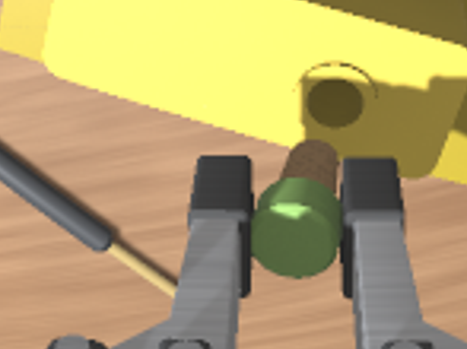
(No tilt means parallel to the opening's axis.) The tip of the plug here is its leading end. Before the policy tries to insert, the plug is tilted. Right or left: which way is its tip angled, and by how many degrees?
Right, 4 degrees
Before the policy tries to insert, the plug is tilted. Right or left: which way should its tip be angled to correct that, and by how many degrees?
Left, 4 degrees
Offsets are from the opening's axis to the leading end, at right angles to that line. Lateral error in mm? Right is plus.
-3.1 mm
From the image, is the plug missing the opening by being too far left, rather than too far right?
Yes
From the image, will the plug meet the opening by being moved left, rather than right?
No
